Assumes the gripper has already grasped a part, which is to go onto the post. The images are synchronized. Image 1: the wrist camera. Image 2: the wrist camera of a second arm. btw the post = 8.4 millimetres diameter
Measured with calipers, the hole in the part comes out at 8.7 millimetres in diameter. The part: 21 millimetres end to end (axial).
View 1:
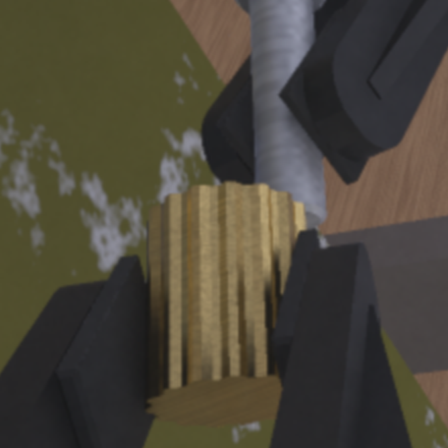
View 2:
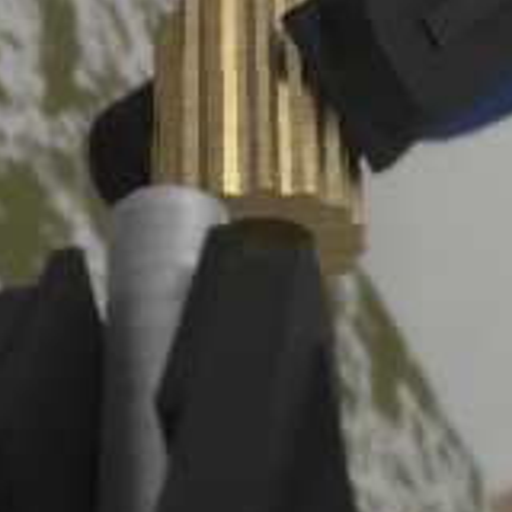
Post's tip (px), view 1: (292, 222)
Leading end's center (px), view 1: (228, 217)
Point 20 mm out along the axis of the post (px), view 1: (300, 378)
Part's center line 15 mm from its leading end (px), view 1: (231, 346)
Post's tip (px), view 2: (168, 211)
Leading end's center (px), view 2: (260, 246)
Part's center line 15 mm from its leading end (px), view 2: (257, 95)
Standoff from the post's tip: 5.3 mm
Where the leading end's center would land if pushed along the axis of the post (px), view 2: (262, 304)
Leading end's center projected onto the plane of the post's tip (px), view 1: (227, 175)

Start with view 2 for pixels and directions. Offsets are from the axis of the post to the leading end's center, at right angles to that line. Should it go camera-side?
Yes.

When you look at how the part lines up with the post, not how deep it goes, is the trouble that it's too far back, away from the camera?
Yes

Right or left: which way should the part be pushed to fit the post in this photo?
It should be pushed to the left.

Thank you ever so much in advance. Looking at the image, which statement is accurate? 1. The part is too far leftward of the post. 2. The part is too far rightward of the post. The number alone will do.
2
